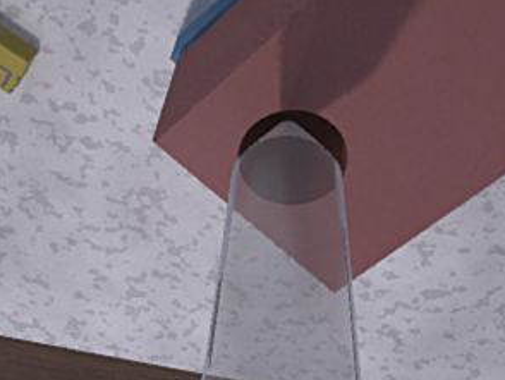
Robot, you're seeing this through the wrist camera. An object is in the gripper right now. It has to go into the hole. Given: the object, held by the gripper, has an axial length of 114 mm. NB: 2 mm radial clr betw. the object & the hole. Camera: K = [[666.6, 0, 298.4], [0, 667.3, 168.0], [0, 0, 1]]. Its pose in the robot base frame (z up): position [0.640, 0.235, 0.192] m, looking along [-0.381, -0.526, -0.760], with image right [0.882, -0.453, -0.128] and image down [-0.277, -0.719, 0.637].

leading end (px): [288, 131]
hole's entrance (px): [292, 159]
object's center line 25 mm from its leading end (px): [286, 195]
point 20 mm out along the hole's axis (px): [295, 205]
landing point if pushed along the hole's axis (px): [287, 125]
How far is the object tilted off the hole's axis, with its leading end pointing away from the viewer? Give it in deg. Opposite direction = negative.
-2.7
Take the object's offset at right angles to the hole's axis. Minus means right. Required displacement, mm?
-1 mm
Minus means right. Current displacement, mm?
1 mm
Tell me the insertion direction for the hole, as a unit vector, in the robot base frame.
[-0.21, -0.06, -0.98]
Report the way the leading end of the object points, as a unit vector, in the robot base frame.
[-0.16, -0.03, -0.99]
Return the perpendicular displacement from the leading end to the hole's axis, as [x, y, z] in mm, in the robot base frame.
[-3.1, -8.8, 1.2]
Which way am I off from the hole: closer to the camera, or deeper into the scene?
Closer to the camera.
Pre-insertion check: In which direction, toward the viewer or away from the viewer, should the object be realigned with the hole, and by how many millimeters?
Away from the viewer, 9 mm
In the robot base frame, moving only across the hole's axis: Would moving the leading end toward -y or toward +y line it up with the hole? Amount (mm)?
9 mm -y
